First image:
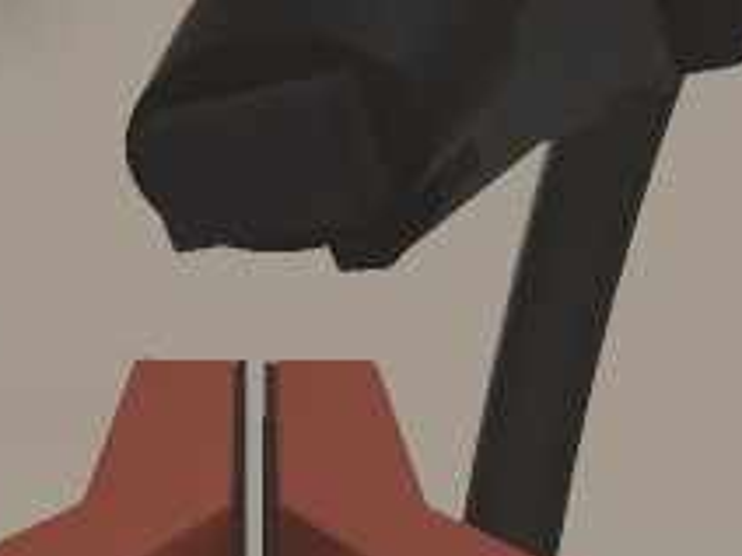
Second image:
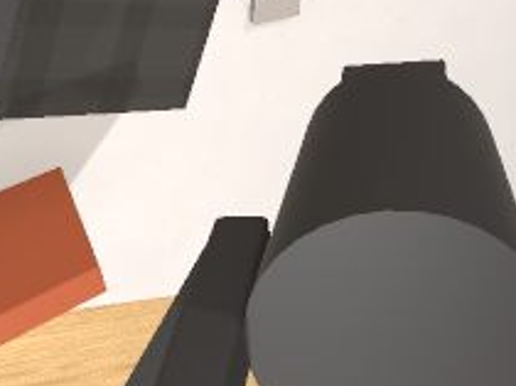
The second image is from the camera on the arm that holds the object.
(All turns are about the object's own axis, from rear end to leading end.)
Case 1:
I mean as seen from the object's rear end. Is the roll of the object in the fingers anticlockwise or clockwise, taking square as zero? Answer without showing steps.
Anticlockwise
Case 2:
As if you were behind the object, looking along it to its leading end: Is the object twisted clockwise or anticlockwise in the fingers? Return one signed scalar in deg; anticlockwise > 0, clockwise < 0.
3
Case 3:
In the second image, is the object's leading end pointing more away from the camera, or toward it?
Away
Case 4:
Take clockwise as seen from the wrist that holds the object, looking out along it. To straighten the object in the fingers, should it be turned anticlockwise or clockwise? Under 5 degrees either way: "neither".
neither
